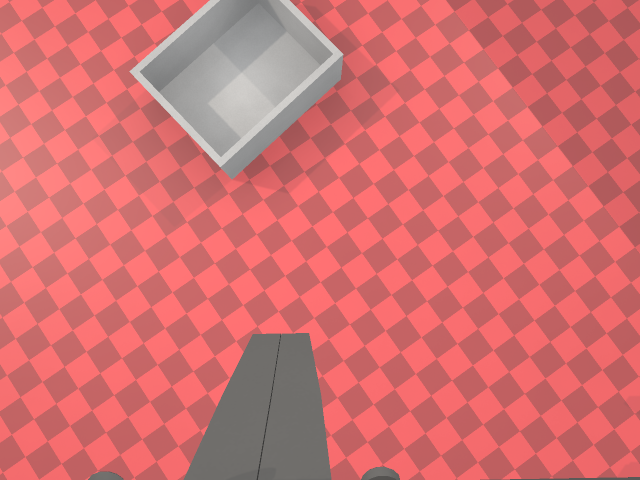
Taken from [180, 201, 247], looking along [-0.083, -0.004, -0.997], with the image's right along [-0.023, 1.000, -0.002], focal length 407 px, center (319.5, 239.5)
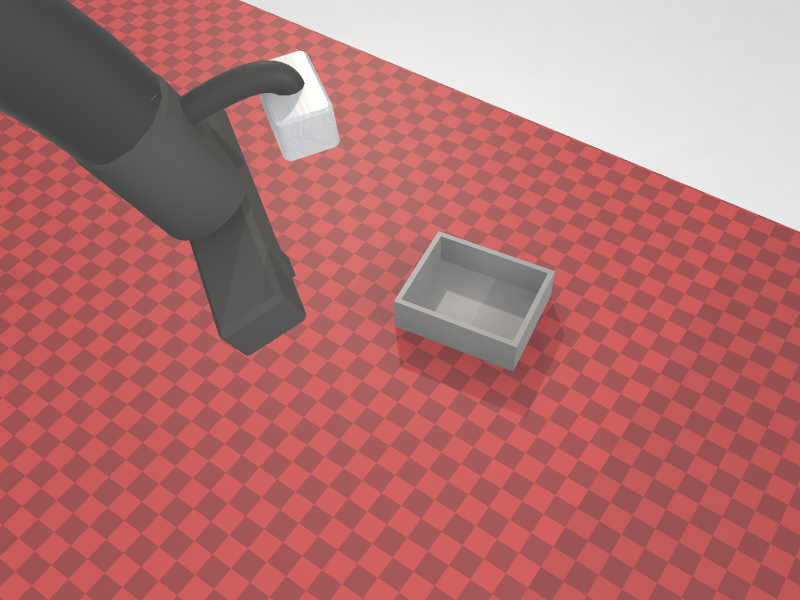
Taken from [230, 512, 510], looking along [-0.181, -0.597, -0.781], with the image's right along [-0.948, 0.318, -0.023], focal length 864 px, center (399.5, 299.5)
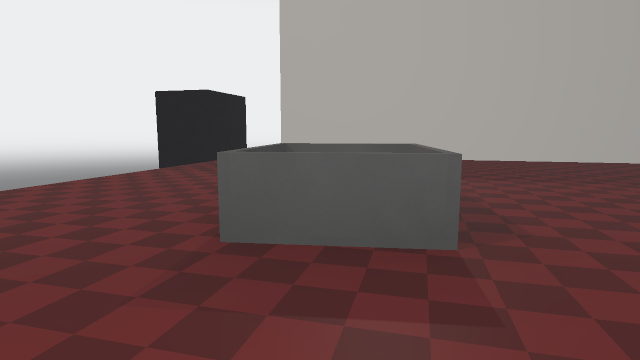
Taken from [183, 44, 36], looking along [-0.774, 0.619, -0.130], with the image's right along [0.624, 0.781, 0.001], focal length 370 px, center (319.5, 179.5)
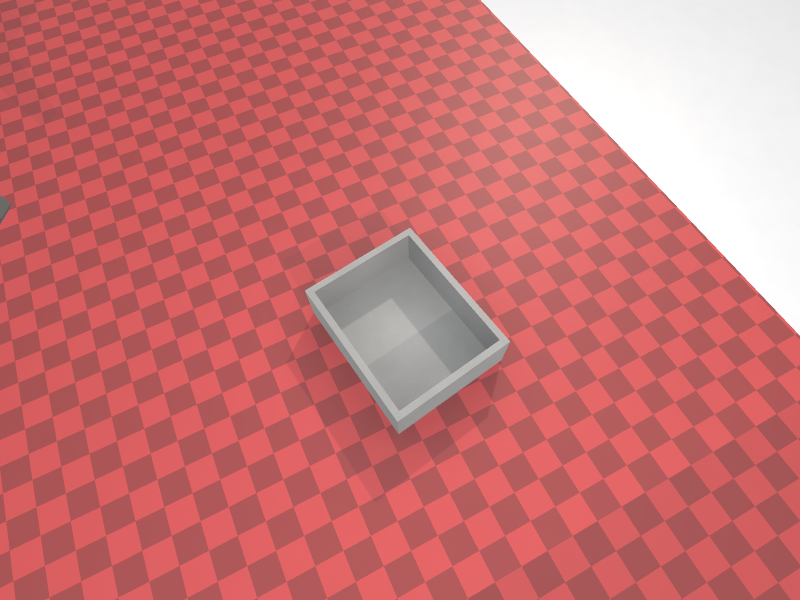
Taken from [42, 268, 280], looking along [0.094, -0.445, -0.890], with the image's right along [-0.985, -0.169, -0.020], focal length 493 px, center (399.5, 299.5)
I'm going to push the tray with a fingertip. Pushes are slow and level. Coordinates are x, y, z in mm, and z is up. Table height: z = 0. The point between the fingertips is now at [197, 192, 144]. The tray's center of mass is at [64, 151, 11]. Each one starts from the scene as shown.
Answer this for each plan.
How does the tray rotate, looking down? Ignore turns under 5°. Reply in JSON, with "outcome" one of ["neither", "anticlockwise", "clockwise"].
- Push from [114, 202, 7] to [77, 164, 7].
{"outcome": "neither"}
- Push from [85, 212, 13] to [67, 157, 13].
{"outcome": "neither"}
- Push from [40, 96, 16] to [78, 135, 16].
{"outcome": "anticlockwise"}
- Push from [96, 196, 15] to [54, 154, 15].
{"outcome": "anticlockwise"}
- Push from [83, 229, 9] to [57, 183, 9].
{"outcome": "anticlockwise"}
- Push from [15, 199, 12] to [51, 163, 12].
{"outcome": "neither"}
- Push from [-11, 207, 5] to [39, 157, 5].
{"outcome": "anticlockwise"}
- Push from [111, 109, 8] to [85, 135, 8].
{"outcome": "neither"}
